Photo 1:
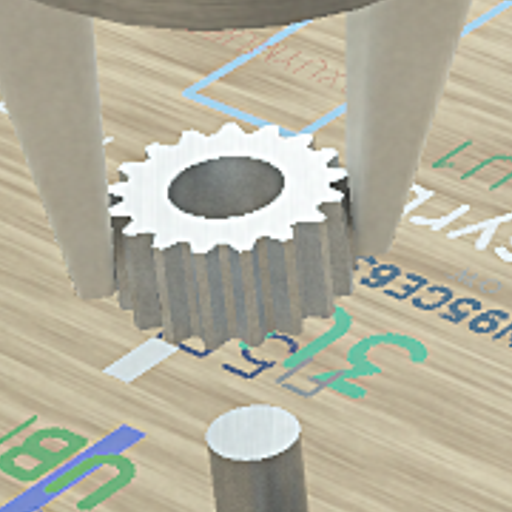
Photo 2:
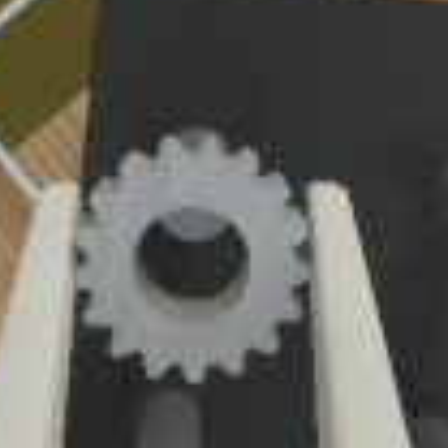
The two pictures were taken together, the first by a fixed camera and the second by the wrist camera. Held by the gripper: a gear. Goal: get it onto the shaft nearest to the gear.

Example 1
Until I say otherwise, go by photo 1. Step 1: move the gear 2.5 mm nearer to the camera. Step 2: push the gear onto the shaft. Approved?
No. That move goes the wrong way. Move the gear 2.5 mm further from the camera. Then guide it straight on.
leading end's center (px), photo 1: [237, 281]
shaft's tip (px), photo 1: [253, 432]
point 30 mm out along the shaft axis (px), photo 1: [227, 220]
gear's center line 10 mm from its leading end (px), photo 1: [228, 208]
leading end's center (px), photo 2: [193, 246]
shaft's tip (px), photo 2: [194, 201]
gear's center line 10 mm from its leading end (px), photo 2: [191, 260]
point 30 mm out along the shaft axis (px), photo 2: [191, 235]
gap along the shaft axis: 23.1 mm
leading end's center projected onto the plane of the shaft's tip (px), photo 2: [195, 219]
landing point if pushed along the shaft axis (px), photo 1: [256, 444]
